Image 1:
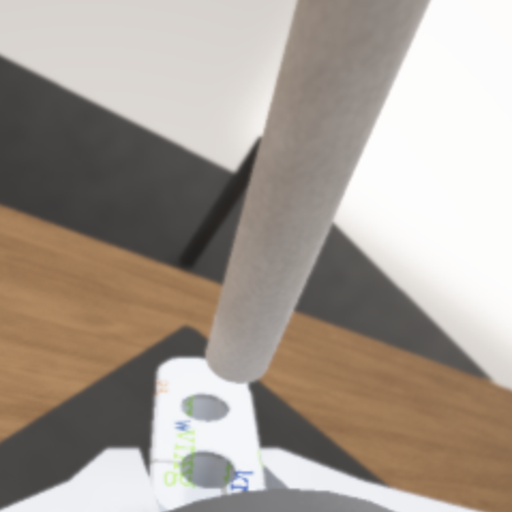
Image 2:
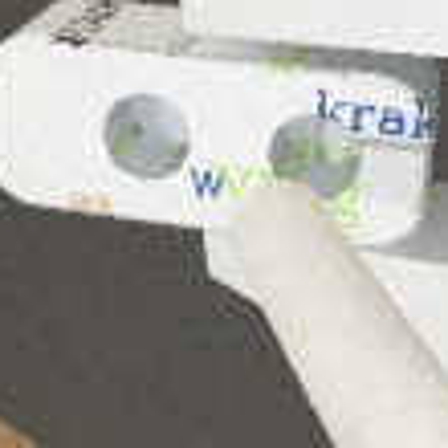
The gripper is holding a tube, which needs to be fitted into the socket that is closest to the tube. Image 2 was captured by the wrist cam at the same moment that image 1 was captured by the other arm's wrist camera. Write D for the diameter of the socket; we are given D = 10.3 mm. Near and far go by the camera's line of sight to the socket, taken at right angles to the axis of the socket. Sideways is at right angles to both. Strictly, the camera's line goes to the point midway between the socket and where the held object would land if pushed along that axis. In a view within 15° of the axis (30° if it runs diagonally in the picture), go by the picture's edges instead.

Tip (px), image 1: (236, 358)
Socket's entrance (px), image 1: (207, 467)
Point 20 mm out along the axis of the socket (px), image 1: (222, 378)
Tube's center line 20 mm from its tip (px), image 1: (270, 261)
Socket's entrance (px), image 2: (313, 159)
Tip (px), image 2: (278, 227)
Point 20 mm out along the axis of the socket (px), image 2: (286, 229)
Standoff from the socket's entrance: 23.8 mm
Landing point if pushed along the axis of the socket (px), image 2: (312, 144)
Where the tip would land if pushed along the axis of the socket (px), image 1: (216, 467)

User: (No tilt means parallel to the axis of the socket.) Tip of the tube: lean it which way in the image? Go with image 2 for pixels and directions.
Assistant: Right

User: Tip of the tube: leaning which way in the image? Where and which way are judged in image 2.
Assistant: Left

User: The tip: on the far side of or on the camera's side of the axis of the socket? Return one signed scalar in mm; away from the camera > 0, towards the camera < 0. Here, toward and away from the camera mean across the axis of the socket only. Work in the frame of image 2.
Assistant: -1.6

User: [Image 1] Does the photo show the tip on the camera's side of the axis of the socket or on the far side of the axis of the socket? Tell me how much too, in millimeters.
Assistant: 0.5 mm to the far side

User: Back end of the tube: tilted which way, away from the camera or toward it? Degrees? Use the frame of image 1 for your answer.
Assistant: Toward the camera, 21.3°
